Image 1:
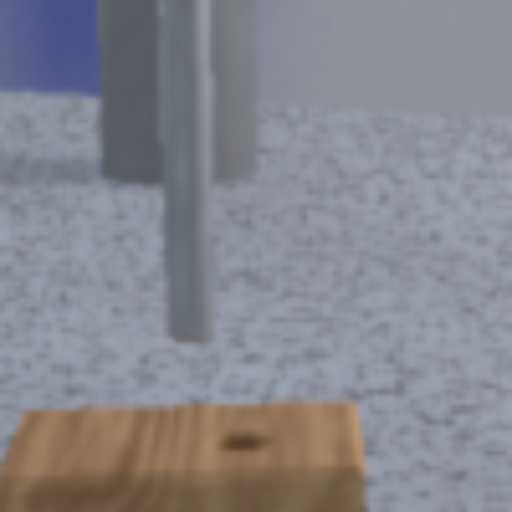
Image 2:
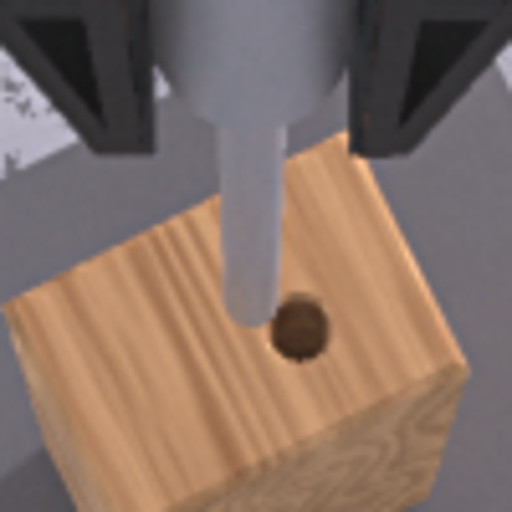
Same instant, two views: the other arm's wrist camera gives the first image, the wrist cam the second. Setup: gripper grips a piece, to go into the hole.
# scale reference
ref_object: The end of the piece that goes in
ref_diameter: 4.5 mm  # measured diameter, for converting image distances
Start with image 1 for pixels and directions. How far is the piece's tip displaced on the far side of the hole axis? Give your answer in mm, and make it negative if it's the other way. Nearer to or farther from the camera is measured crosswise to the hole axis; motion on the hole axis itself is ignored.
0.8
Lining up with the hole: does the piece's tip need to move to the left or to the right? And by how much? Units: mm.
4.3 mm right
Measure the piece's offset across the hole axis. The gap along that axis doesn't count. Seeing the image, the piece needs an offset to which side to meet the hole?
The right
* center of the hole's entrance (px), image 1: (238, 441)
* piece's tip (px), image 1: (190, 338)
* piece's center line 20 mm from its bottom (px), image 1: (187, 126)
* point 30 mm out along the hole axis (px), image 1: (234, 124)
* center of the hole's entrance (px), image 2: (299, 328)
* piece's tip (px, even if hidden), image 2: (251, 301)
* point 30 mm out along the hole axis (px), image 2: (309, 173)
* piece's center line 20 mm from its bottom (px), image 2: (251, 194)
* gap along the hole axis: 9.8 mm
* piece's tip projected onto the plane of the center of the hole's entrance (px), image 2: (250, 345)
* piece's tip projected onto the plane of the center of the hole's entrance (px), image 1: (192, 441)
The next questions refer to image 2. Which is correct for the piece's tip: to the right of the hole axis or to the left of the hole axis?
left
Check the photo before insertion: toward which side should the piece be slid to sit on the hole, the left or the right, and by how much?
The right, 4.1 mm
